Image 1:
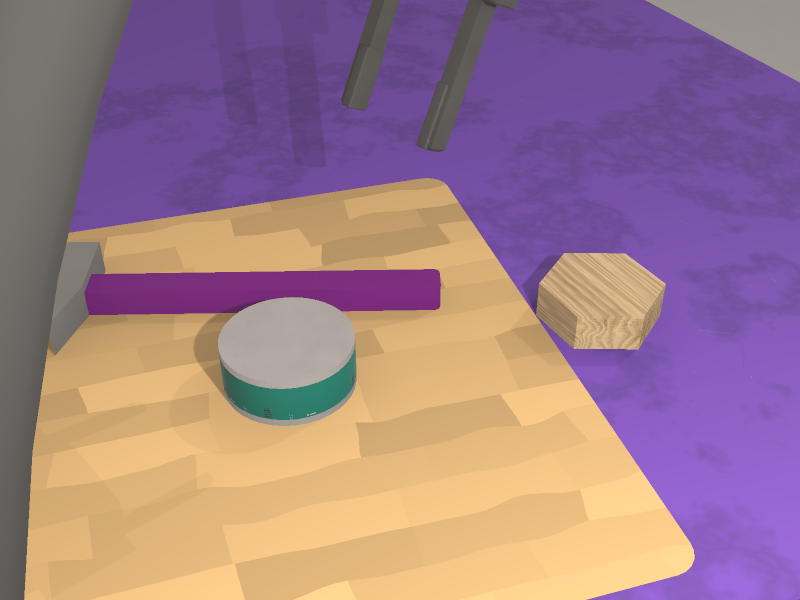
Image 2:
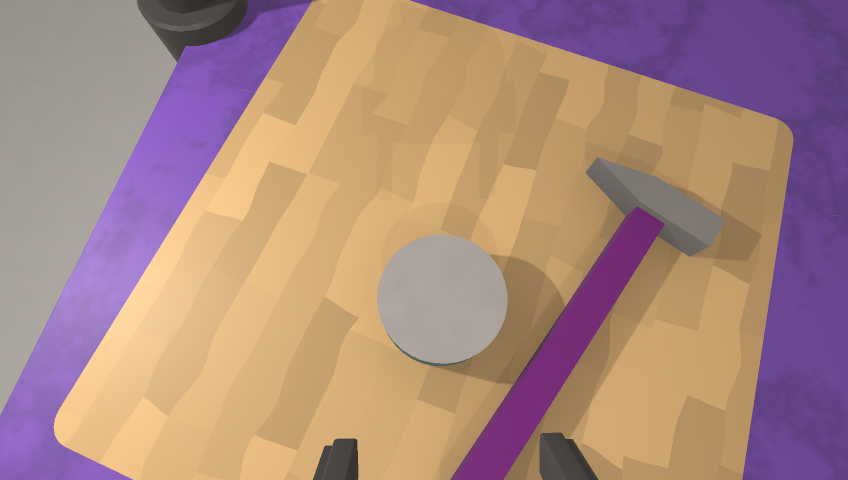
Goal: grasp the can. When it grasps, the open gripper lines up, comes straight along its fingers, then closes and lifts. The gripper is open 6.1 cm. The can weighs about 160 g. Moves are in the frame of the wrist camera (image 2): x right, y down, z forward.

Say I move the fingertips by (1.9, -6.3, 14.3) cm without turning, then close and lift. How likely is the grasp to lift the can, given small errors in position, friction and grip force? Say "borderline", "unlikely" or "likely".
unlikely
